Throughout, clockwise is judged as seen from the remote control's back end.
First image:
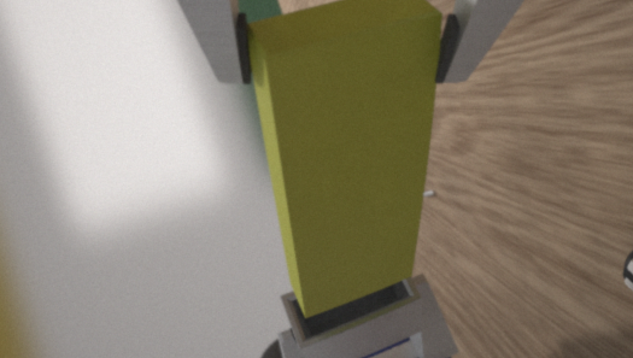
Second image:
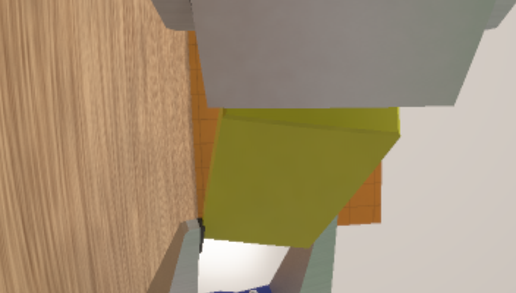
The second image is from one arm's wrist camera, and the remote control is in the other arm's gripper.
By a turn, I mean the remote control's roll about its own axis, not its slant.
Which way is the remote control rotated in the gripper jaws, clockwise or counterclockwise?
Counterclockwise

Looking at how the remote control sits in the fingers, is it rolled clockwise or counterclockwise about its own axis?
Counterclockwise
